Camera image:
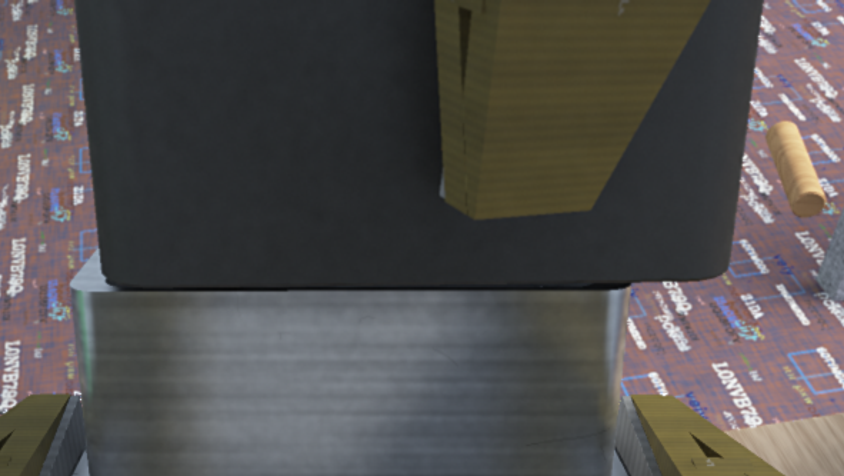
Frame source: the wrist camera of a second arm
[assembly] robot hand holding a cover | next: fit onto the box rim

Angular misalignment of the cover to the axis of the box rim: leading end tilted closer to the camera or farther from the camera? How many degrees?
Closer, 0.1 degrees
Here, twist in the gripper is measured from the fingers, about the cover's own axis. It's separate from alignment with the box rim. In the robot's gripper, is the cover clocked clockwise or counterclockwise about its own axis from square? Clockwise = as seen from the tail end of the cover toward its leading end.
Clockwise
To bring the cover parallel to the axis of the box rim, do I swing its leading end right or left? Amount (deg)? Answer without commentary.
Left, 0.6 degrees
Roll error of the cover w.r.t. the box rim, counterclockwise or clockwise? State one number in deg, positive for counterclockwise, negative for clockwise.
0.0
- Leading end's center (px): (407, 249)
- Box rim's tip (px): (348, 261)
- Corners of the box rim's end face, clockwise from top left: (106, 236), (593, 235), (638, 290), (62, 291)
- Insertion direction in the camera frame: [0.01, 0.93, 0.37]
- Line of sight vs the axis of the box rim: 73.6 degrees
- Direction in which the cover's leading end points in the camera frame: [0.02, 0.93, 0.37]
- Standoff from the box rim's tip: 1 mm
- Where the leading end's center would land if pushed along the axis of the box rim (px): (407, 261)
